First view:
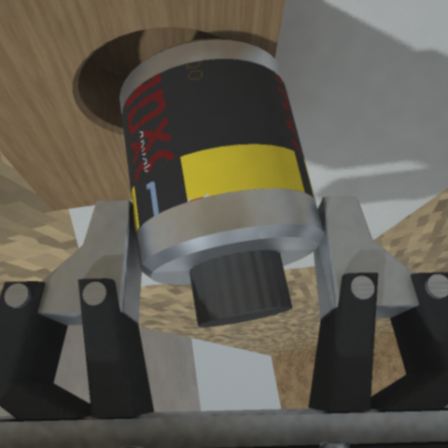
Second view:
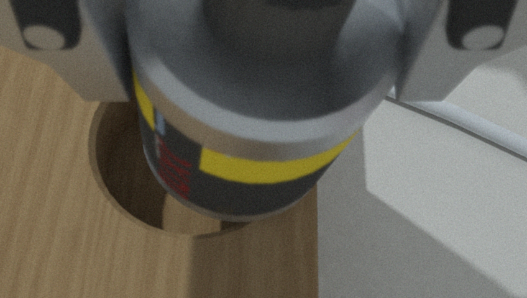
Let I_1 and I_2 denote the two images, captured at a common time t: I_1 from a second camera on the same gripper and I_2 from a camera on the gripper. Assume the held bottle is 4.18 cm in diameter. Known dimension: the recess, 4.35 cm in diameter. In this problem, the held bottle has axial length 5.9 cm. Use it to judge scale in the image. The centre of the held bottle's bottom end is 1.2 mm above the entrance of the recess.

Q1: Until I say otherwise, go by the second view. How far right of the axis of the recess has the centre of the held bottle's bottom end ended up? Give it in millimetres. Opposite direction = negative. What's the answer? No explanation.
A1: 9.3
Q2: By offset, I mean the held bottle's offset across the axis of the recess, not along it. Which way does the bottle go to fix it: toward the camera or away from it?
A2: Toward the camera, 2.1 mm.
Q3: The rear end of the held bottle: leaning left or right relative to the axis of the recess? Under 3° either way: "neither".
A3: neither
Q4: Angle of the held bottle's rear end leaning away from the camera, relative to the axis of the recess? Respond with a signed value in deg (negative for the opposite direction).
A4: -2.9
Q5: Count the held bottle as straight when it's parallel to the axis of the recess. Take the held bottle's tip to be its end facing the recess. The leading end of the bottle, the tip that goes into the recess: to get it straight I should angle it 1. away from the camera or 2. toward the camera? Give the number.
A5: 2
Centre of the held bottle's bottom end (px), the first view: [201, 87]
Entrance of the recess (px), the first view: [165, 92]
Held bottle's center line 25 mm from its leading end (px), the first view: [218, 175]
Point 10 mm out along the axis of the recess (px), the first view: [169, 124]
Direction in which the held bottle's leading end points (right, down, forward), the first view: [-0.19, -0.92, 0.34]
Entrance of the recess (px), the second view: [194, 139]
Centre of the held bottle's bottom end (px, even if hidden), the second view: [236, 134]
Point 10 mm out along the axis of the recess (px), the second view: [195, 118]
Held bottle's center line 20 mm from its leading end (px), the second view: [248, 92]
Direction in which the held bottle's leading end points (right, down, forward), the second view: [-0.16, 0.38, 0.91]
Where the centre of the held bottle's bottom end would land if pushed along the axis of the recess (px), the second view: [235, 136]
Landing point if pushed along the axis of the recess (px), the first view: [200, 84]
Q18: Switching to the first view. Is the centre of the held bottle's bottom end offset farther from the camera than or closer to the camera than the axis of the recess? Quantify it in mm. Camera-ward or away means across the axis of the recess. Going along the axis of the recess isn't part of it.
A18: 1.3 mm closer
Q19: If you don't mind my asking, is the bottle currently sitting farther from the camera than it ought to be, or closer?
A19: closer
